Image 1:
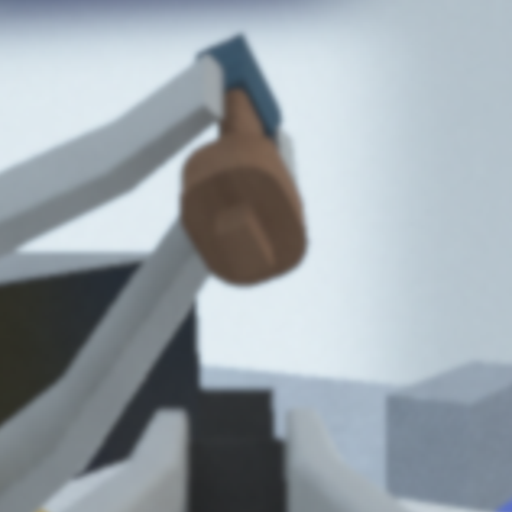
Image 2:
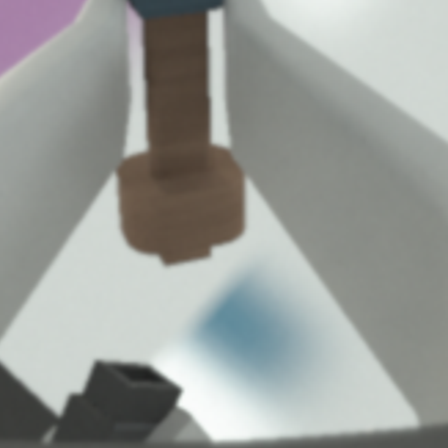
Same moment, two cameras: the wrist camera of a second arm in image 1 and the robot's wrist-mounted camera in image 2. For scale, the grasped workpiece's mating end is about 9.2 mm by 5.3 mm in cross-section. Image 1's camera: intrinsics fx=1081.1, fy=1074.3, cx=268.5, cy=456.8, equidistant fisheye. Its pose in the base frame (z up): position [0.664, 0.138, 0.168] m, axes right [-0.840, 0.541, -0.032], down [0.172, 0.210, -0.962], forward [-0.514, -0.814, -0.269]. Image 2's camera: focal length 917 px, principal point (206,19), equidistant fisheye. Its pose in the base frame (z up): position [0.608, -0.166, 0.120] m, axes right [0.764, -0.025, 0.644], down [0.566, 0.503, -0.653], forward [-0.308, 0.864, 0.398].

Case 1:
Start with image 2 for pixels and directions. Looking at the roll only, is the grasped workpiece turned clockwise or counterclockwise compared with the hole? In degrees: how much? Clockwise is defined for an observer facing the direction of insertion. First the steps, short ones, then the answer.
Across its tip, its midline runs from (160,259) to (206,251)
Matched to the hole, that would run from (165,264) to (201,246)
So it's rolled about 24° clockwise
=> clockwise, 24°

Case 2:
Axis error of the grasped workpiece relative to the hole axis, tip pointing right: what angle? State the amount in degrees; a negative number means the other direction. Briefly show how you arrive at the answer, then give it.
Tip at (183,255)
30 mm back along its center line: (178,106)
If it were straight, that would be at (243,103)
The difference has a component of 57.7 px left
At about 5.69 px/mm, that's 57.7 / 5.69 = 10.1 mm
Its tail end leans asin(10.1 / 30) = 20° that way, so its tip points right
=> +20

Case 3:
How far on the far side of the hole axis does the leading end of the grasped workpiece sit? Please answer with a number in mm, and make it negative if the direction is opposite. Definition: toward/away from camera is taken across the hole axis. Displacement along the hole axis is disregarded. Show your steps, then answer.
Image 2: tip at (183,255), hole at (140,374)
Image 1: tip at (245,251), hole at (236,402)
Let g be the gap along the axis, d the offset away from image 2's camera, and s the offset to the right in image 2
s ≈ -0.8 mm
In image 2 it looks 23.3 mm out along the axis: 0.95 g + 0.3 d = 23.3
In image 1 it looks 1.5 mm across the axis (right is positive): 0.65 d - 0.76 s = 1.5
Solving: g = 24.1 mm, d = 1.4 mm
=> +1.4

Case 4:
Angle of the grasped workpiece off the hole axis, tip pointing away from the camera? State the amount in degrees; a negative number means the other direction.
+26

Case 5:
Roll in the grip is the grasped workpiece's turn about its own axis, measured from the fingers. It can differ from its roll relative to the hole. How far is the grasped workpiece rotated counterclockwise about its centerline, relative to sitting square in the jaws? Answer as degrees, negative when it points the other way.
+17

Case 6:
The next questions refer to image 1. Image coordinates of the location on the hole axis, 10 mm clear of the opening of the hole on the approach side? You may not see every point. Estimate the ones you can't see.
(236,338)

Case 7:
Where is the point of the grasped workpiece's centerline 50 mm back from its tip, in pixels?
(239,109)

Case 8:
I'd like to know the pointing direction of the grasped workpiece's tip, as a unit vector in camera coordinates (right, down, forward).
[0.04, 0.70, -0.72]

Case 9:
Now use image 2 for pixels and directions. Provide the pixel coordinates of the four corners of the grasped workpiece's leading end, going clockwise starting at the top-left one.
(156,252), (202,244), (210,258), (164,267)

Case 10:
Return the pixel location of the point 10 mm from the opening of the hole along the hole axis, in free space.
(159,327)

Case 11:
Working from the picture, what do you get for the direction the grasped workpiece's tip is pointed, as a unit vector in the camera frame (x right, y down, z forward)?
[0.02, 0.95, 0.32]

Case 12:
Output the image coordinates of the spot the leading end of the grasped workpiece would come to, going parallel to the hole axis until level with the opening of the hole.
(137,371)

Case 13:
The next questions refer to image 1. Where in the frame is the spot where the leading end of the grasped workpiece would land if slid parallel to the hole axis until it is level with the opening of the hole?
(247,401)

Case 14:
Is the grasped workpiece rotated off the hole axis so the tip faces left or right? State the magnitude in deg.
right, 1°
